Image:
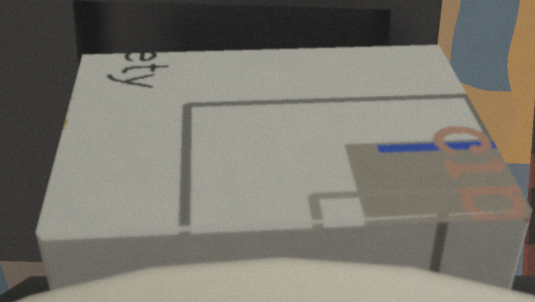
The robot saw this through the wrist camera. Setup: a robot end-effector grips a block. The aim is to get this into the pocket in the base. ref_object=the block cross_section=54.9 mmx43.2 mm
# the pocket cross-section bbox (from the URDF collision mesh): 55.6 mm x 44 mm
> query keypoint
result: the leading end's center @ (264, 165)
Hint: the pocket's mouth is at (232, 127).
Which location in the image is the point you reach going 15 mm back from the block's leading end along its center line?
(271, 217)
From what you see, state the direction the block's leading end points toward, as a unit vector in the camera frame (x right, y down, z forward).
[-0.09, -0.64, 0.77]
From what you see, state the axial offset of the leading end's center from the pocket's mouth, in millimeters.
13
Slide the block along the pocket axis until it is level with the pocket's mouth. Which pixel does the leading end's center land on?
(267, 142)
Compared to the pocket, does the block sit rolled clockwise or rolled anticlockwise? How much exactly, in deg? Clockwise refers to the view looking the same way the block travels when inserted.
1 degree anticlockwise
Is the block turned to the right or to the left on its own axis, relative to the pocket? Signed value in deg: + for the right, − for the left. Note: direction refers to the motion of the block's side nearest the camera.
-1
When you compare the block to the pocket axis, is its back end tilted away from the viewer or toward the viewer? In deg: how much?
13 degrees away
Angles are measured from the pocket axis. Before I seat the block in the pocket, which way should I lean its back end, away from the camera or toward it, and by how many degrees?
Toward the camera, by 13 degrees.
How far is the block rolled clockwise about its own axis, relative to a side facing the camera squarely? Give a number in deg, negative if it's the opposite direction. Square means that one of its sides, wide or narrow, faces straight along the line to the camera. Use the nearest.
5
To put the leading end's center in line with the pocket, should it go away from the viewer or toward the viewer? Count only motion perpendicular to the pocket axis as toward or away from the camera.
toward
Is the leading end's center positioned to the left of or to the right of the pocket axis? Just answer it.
right
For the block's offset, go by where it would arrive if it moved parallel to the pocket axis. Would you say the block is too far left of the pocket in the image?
No
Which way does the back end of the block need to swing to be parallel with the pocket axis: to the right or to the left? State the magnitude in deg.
8 degrees left
